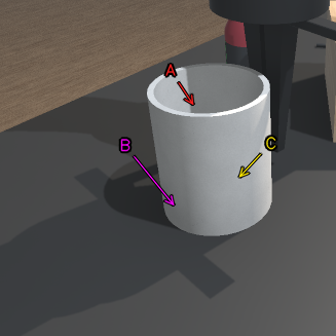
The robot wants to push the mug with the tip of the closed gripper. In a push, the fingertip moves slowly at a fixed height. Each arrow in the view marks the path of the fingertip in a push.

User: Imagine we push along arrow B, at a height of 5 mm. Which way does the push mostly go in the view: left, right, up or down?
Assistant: down

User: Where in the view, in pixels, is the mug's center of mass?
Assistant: (211, 149)

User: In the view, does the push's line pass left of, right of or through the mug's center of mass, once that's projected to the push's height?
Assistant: Left of it

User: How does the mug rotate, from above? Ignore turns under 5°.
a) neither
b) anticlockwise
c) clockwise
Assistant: b
